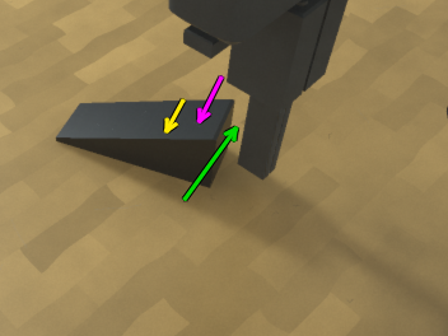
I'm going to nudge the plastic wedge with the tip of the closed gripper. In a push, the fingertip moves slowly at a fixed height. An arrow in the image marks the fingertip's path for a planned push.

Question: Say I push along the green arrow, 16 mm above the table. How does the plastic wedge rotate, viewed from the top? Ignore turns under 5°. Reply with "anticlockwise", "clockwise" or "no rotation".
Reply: anticlockwise
